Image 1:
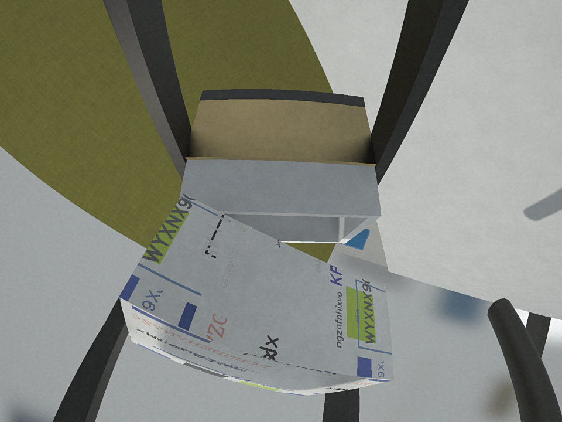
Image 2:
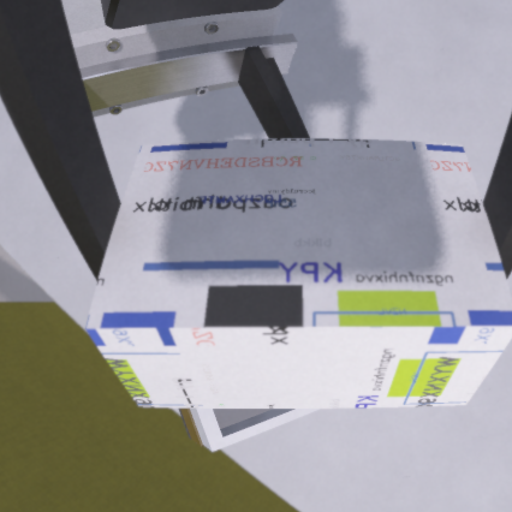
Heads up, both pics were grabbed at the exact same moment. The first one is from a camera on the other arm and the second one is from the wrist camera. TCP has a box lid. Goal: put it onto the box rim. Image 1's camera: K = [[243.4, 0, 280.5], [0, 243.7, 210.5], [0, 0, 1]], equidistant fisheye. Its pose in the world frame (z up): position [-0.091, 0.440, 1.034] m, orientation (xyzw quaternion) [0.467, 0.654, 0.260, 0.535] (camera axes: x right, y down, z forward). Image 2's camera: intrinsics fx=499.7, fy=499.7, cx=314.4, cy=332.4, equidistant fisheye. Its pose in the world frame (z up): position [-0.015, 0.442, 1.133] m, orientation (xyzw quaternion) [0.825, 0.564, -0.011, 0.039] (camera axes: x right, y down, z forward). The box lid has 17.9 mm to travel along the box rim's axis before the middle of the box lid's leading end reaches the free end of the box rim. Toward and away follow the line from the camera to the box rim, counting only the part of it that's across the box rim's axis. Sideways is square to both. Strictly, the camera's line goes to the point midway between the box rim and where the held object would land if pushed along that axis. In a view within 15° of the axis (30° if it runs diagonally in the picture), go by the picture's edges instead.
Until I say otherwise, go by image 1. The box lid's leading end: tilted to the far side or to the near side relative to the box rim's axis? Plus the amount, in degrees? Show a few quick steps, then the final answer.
If it were straight, the box lid would be seen about 88° from end-on
It's seen about 59° from end-on
Its tail end leans 88 - 59 = 29° to the near side, so its leading end points to the far side
Final answer: Far side, 29°
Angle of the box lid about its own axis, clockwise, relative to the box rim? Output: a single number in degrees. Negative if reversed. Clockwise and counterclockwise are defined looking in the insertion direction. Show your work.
Across its leading end, its midline runs from (171,241) to (342,313)
Matched to the box rim, that would run from (173,265) to (360,296)
So it's rolled about 24° clockwise
Final answer: 24
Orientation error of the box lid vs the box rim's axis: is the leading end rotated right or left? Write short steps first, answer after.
Leading end at (263,284)
20 mm back along its center line: (250,346)
If it were straight, that would be at (262,348)
The difference has a component of 10.1 px left
At about 3.59 px/mm, that's 10.1 / 3.59 = 2.8 mm
Its tail end leans asin(2.8 / 20) = 8° that way, so its leading end points right
Final answer: Right
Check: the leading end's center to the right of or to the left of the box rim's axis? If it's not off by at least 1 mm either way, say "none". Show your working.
Leading end at (263,284), box rim at (278,230)
Gap along the axis ≈ 17.9 mm
Pushed straight on, it lands at (266,227)
Its miss has a component of 12.7 px left
Scale that way ≈ 3.08 px/mm
Offset = 12.7 / 3.08 = 4.1 mm
Final answer: Left
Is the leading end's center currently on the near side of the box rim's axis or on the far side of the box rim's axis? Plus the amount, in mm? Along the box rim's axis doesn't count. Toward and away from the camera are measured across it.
Near side, 3.6 mm
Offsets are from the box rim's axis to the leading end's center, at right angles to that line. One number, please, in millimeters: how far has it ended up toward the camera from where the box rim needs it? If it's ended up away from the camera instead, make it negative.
+3.6 mm
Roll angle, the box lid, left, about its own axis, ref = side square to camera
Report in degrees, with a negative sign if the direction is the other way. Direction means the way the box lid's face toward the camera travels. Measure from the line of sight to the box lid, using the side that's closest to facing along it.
-19
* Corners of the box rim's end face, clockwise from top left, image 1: (177,209), (381,215), (345,243), (209,239)
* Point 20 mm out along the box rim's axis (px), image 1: (277,291)
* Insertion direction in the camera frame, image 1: [0.02, -0.94, 0.33]
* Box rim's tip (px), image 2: (297,335)
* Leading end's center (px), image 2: (302,314)
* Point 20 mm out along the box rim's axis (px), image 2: (329,324)
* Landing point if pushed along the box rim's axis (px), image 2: (277,325)
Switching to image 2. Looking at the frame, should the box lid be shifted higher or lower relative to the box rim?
Lower
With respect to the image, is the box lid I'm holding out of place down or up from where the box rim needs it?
up
